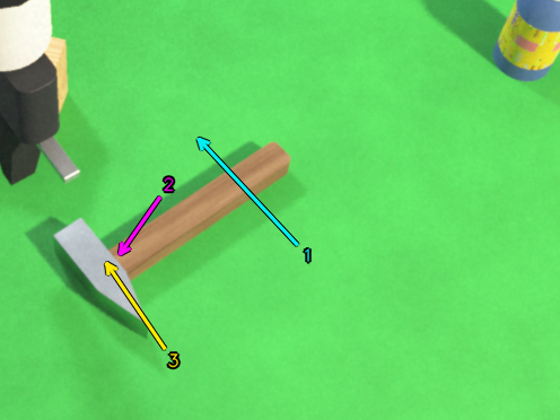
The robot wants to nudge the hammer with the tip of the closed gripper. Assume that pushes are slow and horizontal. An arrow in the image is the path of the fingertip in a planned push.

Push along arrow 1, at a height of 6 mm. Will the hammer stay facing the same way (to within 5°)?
No.
